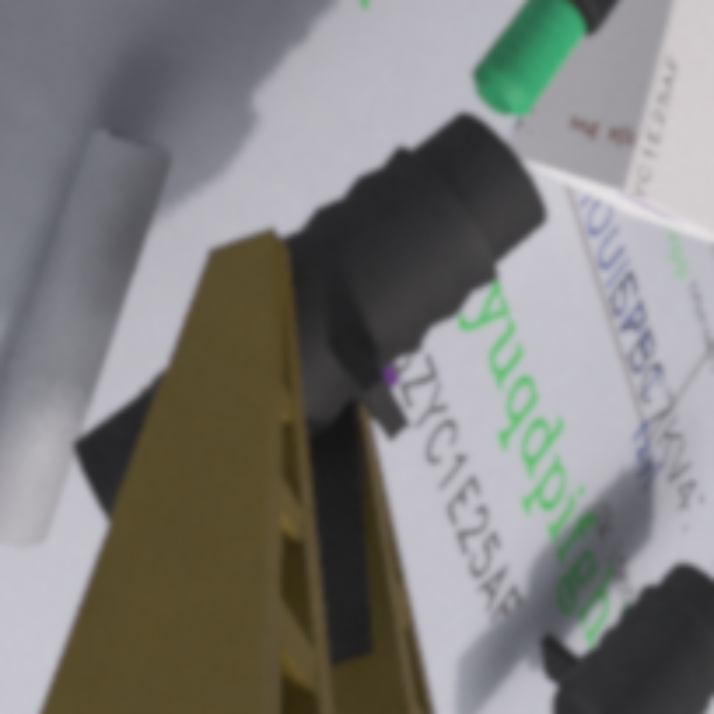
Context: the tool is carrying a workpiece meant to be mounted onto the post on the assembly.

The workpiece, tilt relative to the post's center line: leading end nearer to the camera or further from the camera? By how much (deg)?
nearer, 7 deg

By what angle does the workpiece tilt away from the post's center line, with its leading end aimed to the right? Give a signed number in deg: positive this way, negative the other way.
14

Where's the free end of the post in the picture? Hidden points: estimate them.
(493, 100)

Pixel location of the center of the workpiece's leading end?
(502, 166)

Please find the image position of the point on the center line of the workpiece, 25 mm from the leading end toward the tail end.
(344, 293)

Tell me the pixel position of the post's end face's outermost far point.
(488, 107)

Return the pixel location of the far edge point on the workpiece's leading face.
(491, 181)

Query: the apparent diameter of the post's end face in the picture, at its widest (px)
44 px

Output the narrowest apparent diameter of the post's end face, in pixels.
19 px

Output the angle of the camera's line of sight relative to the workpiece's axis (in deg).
73 deg

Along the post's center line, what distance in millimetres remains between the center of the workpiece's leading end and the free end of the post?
7.3 mm

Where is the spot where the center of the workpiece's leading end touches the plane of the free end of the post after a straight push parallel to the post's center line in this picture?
(531, 123)

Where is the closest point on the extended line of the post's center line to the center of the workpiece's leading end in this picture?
(463, 141)
